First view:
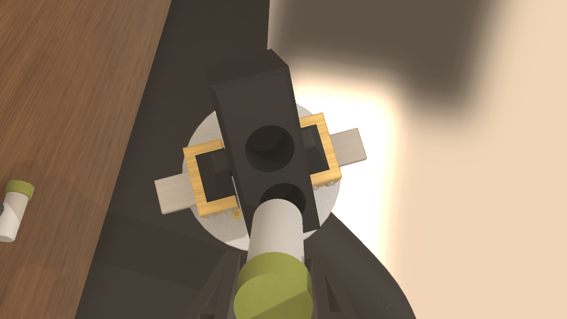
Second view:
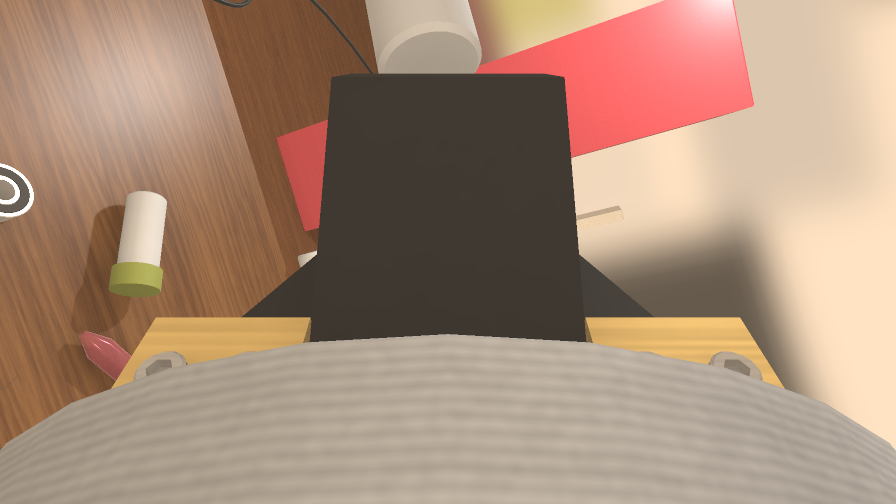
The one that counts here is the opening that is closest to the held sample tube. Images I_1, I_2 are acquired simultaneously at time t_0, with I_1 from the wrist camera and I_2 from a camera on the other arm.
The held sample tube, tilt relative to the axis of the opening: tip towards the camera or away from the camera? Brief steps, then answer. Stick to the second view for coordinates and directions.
Tip at (431, 68)
10 mm back along its center line: (420, 21)
If it were straight, that would be at (432, 18)
The difference has a component of 2.9 px away from the camera
At about 4.46 px/mm, that's 2.9 / 4.46 = 0.7 mm
Its rear end leans asin(0.7 / 10) = 4° that way, so its tip points towards the camera
Answer: towards
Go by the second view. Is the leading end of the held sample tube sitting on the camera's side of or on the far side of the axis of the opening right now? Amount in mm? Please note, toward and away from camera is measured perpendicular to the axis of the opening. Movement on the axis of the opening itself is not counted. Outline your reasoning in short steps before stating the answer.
The second view: tip at (431, 68), opening at (456, 132)
The first view: tip at (277, 219), opening at (282, 204)
Let g be the gap along the axis, d the offset away from the second view's camera, and s the offset to the right in the second view
s ≈ -3.9 mm
In the second view it looks 10.0 mm out along the axis: 0.86 g - 0.51 d - 0.02 s = 10.0
In the first view it looks 4.1 mm out along the axis: 0.49 g - 0.86 d + 0.12 s = 4.1
Solving: g = 12.7 mm, d = 1.9 mm
Answer: 1.9 mm to the far side
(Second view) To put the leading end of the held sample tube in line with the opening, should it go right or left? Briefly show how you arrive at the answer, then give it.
Tip at (431, 68), opening at (456, 132)
Gap along the axis ≈ 12.7 mm
Pushed straight in, it lands at (430, 139)
Its miss has a component of 25.6 px left
Scale that way ≈ 6.62 px/mm
Offset = 25.6 / 6.62 = 3.9 mm
Answer: right
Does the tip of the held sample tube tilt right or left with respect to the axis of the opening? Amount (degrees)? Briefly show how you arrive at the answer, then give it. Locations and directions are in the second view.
Tip at (431, 68)
10 mm back along its center line: (420, 21)
If it were straight, that would be at (432, 18)
The difference has a component of 11.6 px left
At about 5.99 px/mm, that's 11.6 / 5.99 = 1.9 mm
Its rear end leans asin(1.9 / 10) = 11° that way, so its tip points right
Answer: 11° right
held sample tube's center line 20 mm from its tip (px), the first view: (276, 250)
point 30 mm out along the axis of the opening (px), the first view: (300, 248)
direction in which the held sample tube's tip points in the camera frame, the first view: [0.01, -0.36, 0.93]
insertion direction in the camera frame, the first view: [-0.19, -0.37, 0.91]
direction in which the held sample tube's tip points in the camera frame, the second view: [0.19, 0.92, -0.35]
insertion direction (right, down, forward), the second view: [0.00, 0.96, -0.30]
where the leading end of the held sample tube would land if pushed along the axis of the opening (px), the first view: (271, 203)
